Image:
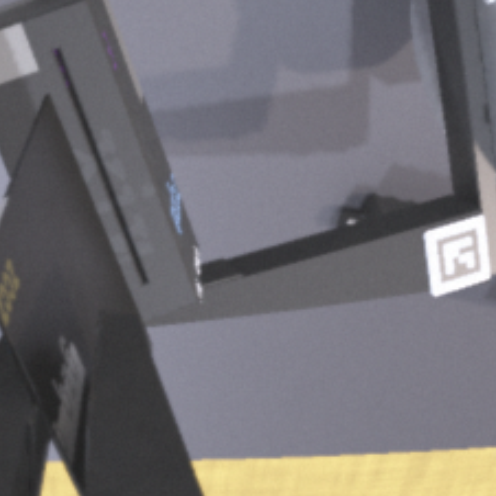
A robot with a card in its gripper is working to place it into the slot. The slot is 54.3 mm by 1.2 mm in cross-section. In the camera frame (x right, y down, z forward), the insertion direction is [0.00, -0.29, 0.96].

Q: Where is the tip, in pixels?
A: (100, 223)

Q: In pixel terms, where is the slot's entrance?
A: (101, 169)

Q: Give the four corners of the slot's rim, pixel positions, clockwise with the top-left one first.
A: (54, 54), (60, 52), (146, 277), (140, 279)

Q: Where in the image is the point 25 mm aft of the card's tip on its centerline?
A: (93, 273)

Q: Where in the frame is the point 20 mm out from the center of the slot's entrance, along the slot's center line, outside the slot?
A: (95, 200)

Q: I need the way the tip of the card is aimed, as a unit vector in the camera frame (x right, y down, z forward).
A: [-0.01, -0.29, 0.96]

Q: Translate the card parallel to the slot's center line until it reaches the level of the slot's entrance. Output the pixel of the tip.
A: (107, 183)

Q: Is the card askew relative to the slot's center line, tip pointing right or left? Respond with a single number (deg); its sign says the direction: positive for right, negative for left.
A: -0.4

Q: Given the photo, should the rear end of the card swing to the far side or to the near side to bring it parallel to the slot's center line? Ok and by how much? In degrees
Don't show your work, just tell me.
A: 0.4° to the far side

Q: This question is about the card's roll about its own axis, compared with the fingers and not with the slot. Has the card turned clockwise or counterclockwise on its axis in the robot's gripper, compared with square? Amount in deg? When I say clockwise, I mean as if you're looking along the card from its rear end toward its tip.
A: 22.1° counterclockwise

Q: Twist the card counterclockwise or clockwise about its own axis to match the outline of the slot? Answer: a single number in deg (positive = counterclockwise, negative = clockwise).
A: -1.0

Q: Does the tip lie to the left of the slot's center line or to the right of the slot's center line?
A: right

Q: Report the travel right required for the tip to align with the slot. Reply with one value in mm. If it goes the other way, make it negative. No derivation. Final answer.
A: -1.7

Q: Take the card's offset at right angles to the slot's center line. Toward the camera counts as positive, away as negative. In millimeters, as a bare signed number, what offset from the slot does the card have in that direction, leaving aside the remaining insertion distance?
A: -2.8
